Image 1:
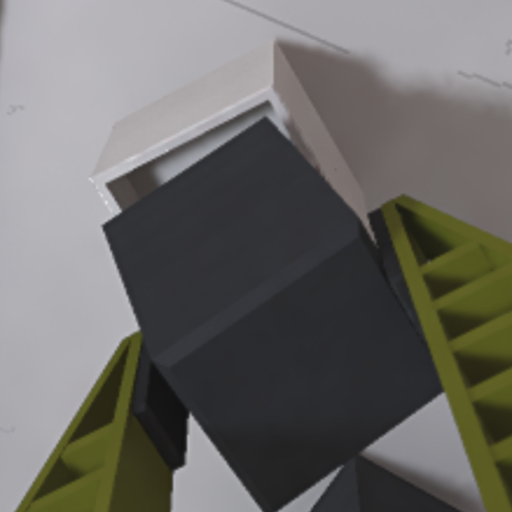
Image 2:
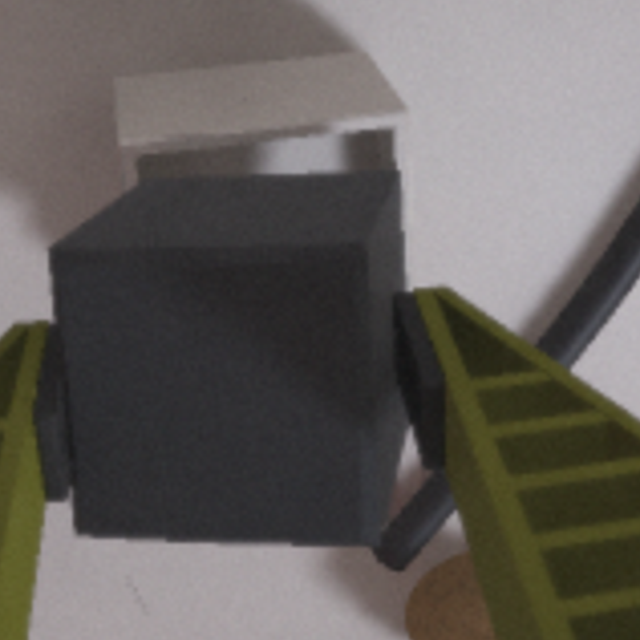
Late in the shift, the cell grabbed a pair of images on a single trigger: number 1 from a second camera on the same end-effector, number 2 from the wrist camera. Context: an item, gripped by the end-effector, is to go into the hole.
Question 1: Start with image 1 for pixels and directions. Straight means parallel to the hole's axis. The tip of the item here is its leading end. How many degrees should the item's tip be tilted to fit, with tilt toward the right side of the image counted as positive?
20°
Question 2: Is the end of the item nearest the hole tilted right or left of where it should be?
left
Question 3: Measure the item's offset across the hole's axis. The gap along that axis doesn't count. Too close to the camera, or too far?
Too close.
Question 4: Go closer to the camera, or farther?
Farther.
